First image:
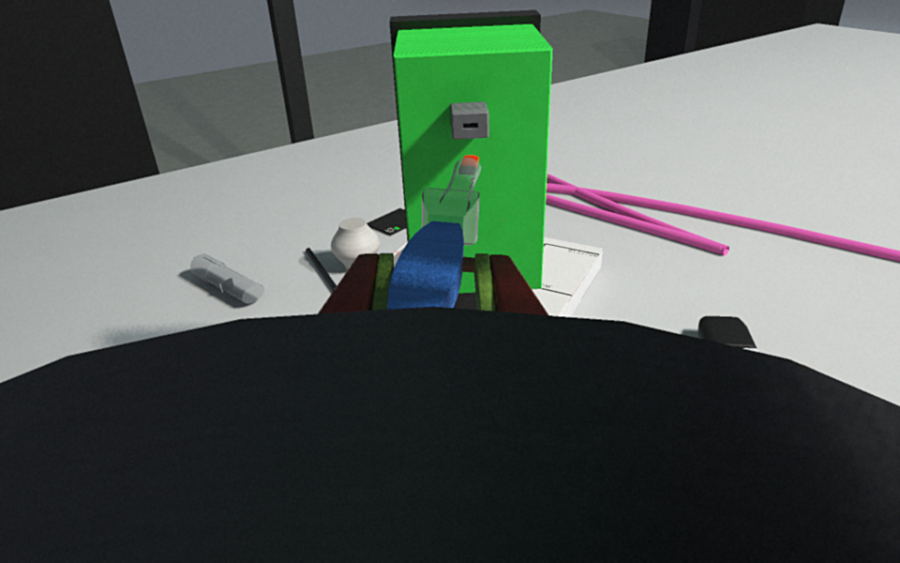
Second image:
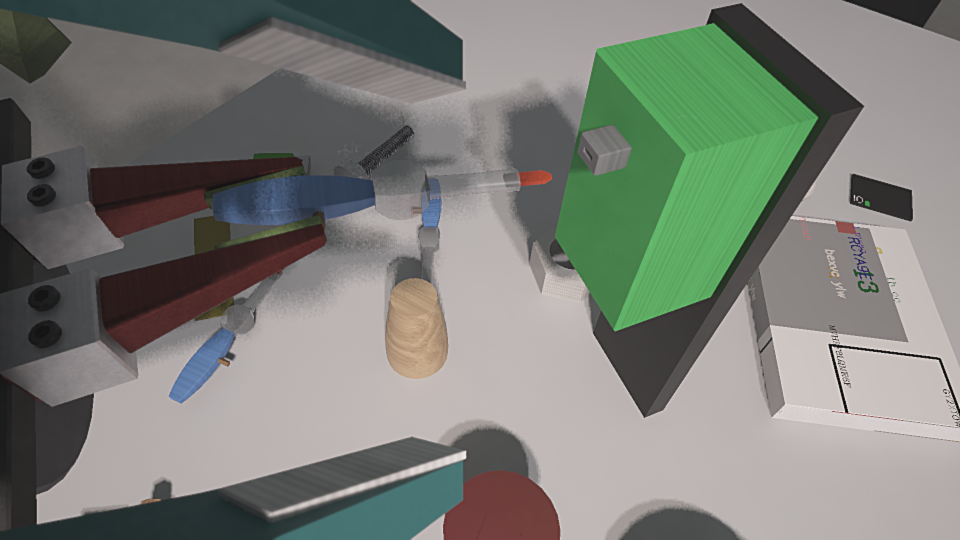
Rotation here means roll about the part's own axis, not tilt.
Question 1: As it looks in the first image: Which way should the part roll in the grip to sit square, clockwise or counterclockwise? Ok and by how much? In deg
0°
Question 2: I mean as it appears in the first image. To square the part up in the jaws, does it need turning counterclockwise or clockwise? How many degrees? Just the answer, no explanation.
0°
